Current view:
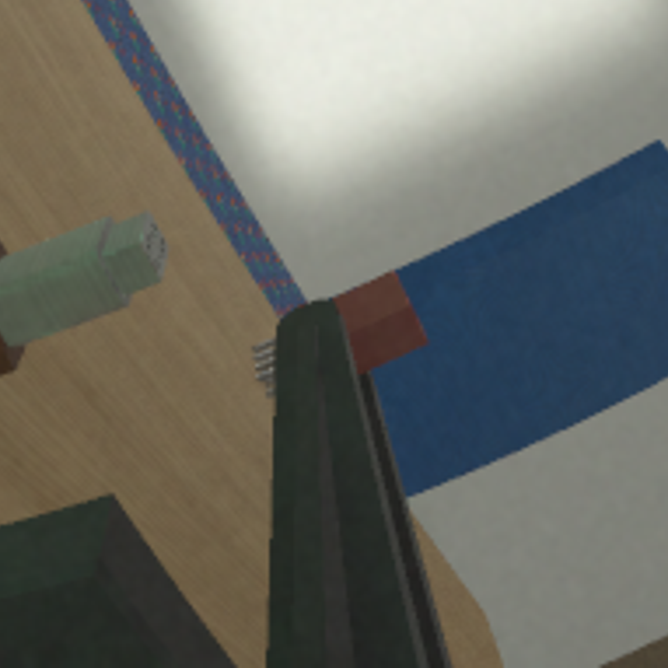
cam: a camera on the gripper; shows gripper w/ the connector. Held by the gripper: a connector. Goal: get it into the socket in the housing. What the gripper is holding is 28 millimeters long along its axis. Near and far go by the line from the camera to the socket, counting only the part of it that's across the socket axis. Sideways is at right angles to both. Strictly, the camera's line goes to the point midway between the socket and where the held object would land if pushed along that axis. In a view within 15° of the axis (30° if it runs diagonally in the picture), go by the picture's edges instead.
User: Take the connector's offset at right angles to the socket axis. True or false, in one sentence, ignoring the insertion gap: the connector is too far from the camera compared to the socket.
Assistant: False, it is not too far from the camera.

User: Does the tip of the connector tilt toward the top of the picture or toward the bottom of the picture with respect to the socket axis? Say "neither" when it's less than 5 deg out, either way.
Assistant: neither

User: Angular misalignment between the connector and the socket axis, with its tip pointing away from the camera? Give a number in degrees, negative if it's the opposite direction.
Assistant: -4

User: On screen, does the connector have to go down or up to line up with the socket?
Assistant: Up

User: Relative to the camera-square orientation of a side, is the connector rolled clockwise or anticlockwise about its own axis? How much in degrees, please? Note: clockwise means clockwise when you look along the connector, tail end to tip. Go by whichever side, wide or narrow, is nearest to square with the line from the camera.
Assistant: anticlockwise, 28 deg
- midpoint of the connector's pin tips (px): (260, 372)
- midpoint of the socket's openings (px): (156, 244)
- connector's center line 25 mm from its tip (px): (396, 312)
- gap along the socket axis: 12.0 mm
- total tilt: 4 deg
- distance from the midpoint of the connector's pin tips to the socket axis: 32.3 mm
